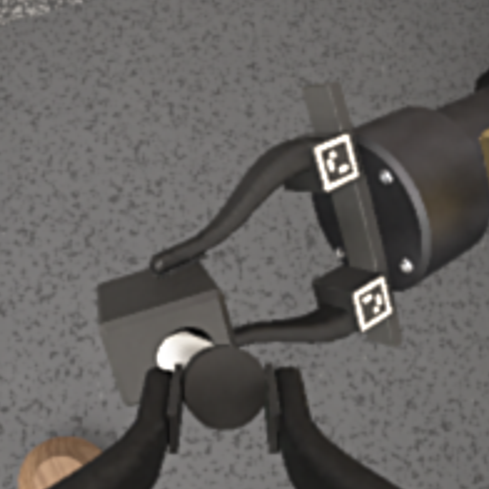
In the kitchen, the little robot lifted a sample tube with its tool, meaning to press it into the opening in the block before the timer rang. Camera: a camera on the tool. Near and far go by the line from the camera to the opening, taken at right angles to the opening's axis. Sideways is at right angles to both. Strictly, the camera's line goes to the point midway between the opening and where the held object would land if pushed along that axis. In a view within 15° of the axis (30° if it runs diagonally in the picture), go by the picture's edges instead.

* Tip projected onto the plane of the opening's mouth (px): [172, 330]
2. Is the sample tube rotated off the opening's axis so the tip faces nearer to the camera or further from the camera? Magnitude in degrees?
15 deg further
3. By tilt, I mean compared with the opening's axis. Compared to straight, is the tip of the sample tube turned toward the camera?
No
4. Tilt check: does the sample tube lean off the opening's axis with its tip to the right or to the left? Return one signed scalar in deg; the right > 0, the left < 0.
-6
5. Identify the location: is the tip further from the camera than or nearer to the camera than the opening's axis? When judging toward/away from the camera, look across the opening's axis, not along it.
Nearer
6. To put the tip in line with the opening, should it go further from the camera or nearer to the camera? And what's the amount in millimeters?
8.1 mm further
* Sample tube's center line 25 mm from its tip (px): [199, 369]
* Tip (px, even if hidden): [182, 357]
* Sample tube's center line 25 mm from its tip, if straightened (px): [199, 401]
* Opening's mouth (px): [188, 352]
